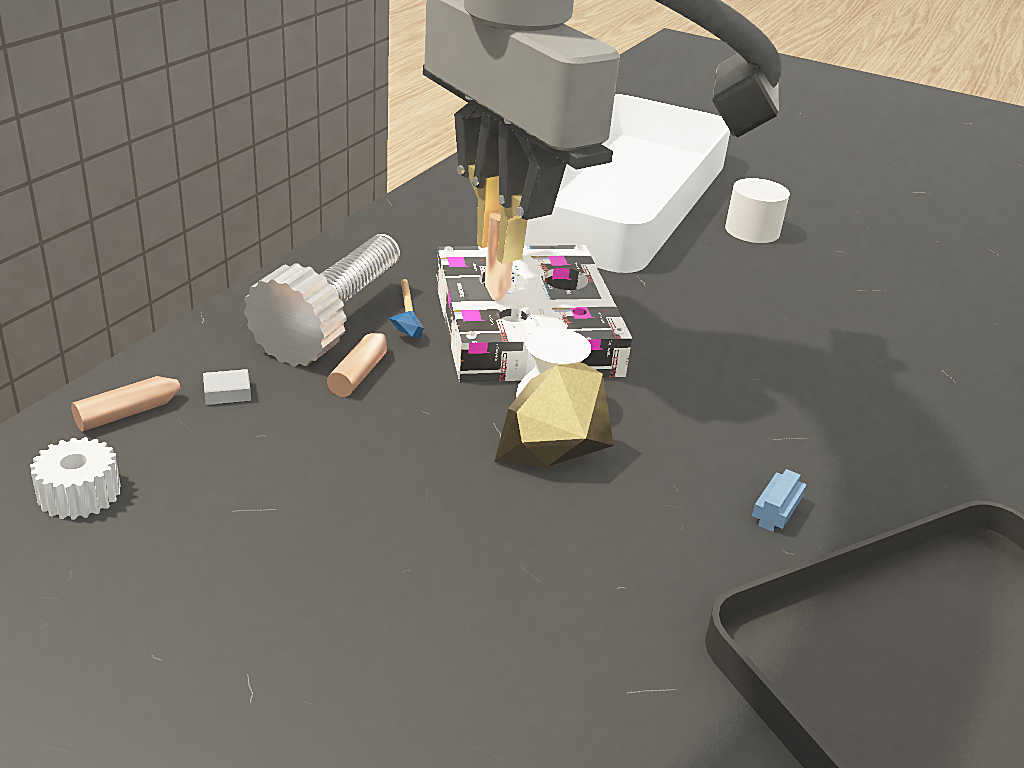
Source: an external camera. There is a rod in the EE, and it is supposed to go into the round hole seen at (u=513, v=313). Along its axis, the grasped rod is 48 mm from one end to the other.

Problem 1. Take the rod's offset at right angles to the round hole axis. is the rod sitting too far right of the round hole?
no
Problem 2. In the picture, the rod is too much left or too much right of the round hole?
Too much left
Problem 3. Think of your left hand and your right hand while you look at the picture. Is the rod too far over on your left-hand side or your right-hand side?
It's too far over on the left-hand side.
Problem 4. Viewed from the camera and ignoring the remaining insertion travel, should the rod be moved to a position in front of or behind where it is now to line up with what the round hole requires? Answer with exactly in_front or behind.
in_front
